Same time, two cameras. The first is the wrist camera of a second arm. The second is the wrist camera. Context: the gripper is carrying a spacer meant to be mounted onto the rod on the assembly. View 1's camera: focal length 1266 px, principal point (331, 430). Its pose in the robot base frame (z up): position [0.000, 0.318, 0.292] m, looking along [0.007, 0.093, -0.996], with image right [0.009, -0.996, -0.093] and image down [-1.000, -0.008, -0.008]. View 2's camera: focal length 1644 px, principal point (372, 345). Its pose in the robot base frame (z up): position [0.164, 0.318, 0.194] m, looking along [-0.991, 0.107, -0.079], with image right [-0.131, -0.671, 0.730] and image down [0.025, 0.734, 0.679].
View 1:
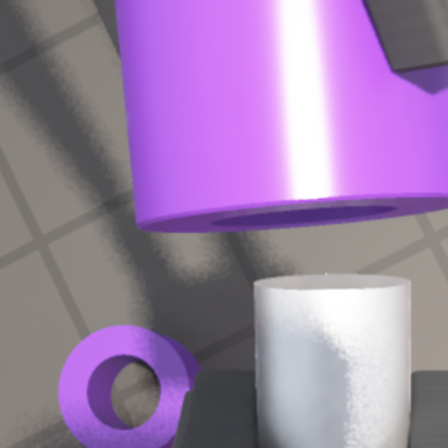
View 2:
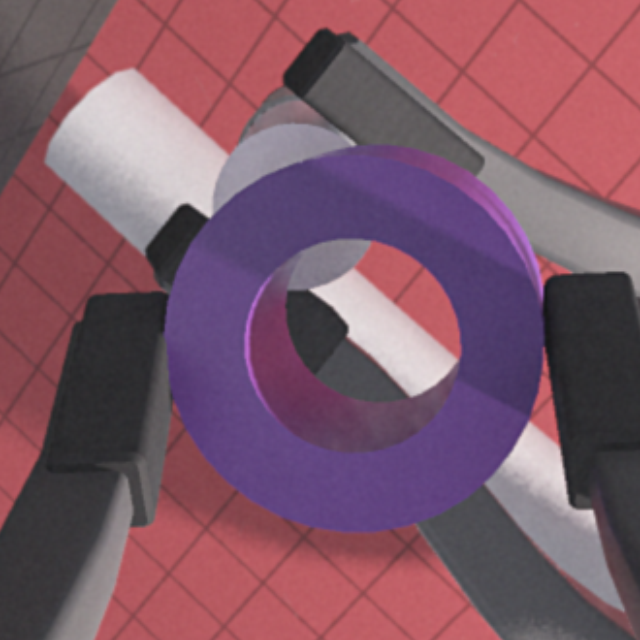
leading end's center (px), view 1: (303, 216)
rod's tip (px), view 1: (332, 281)
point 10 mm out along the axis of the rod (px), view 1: (330, 177)
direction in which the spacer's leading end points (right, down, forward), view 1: [0.08, 0.99, 0.10]
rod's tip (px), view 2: (295, 207)
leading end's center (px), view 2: (378, 310)
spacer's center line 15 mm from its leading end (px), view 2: (359, 336)
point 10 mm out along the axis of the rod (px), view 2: (294, 218)
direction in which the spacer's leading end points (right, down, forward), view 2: [0.10, -0.16, 0.98]
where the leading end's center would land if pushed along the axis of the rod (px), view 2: (375, 298)
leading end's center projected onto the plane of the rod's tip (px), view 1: (304, 294)
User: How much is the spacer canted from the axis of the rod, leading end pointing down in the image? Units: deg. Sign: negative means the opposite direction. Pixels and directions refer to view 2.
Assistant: 1
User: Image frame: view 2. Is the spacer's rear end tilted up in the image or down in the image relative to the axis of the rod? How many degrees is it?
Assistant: 1 degree up
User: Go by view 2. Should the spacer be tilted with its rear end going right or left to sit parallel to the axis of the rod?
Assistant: right
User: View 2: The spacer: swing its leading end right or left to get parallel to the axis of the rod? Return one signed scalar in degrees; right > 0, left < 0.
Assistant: -8
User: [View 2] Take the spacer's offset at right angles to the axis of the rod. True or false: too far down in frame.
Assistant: True
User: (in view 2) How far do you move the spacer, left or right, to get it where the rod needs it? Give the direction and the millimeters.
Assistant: 7 mm left
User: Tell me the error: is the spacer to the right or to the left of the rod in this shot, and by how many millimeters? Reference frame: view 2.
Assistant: To the right, 7 millimeters
